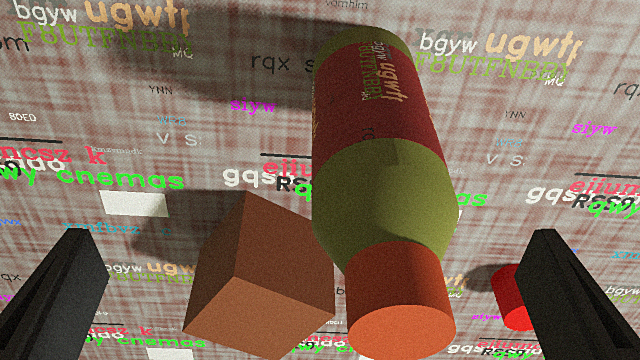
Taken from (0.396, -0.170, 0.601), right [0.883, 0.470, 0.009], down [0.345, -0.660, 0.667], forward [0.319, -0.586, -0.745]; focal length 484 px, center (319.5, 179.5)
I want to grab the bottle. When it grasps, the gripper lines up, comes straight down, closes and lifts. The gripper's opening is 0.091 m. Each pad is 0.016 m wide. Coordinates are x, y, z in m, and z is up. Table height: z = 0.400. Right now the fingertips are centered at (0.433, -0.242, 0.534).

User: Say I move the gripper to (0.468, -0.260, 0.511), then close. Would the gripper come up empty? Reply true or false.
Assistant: false

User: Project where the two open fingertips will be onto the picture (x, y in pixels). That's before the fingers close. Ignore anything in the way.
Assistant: (236, 263) and (543, 263)

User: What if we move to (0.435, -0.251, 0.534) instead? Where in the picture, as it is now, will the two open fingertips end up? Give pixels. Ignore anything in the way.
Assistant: (100, 278) and (500, 278)
